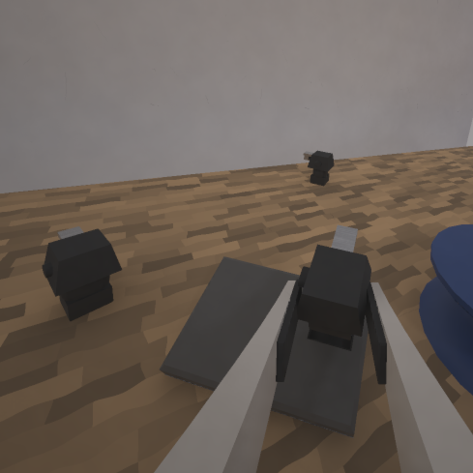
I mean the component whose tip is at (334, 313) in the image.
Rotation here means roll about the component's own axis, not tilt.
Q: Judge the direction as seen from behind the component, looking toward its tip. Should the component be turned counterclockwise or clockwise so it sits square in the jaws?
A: Counterclockwise
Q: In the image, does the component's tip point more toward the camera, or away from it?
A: Away
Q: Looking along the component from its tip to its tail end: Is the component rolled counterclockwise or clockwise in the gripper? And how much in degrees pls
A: Counterclockwise, 13 degrees
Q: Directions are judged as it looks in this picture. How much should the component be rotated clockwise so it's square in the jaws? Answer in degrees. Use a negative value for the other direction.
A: -13
